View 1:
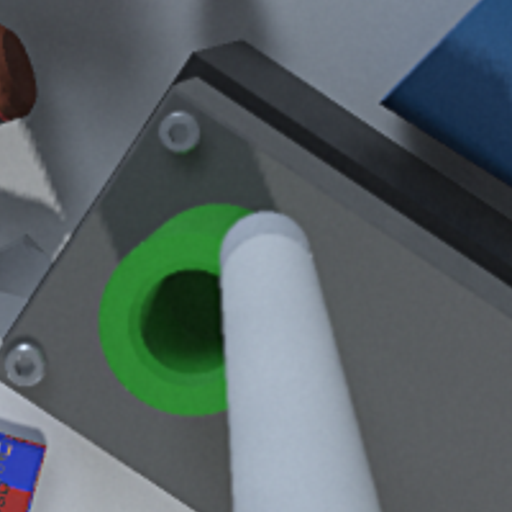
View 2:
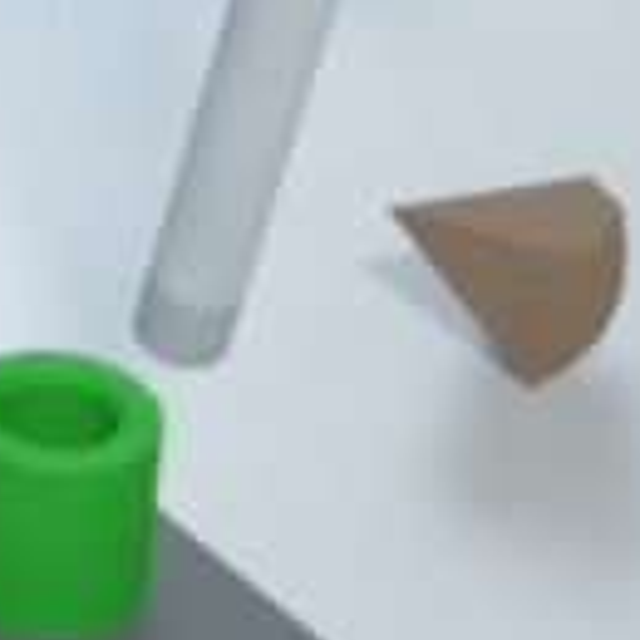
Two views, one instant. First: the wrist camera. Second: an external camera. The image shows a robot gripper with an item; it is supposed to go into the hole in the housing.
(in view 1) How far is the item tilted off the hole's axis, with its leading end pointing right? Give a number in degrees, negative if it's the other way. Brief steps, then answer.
Leading end at (265, 253)
50 mm back along its center line: (286, 388)
If it were straight, that would be at (205, 340)
The difference has a component of 79.9 px right
At about 9.23 px/mm, that's 79.9 / 9.23 = 8.7 mm
Its tail end leans asin(8.7 / 50) = 10° that way, so its leading end points left
=> -10
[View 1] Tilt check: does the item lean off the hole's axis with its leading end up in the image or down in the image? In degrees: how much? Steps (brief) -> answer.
Leading end at (265, 253)
50 mm back along its center line: (286, 388)
If it were straight, that would be at (205, 340)
The difference has a component of 50.8 px down in the image
At about 9.19 px/mm, that's 50.8 / 9.19 = 5.5 mm
Its tail end leans asin(5.5 / 50) = 6° that way, so its leading end points up in the image
=> up, 6 degrees
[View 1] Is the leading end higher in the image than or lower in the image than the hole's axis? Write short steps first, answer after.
Leading end at (265, 253), hole at (190, 324)
Gap along the axis ≈ 7.0 mm
Pushed straight in, it lands at (271, 244)
Its miss has a component of 79.3 px up in the image
Scale that way ≈ 6.74 px/mm
Offset = 79.3 / 6.74 = 11.8 mm
=> higher
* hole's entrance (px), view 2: (56, 408)
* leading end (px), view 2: (178, 340)
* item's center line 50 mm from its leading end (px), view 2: (269, 47)
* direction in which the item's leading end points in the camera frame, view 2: [-0.12, 0.81, 0.58]
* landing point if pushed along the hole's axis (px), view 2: (174, 385)
